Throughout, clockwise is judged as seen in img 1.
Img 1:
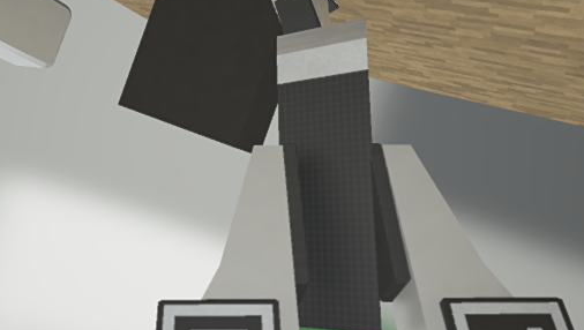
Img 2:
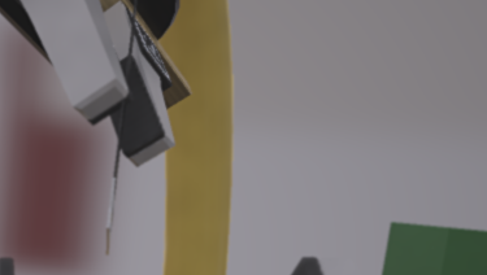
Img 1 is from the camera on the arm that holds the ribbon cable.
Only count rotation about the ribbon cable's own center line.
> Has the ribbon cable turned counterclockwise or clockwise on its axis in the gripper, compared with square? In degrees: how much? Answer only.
30° counterclockwise
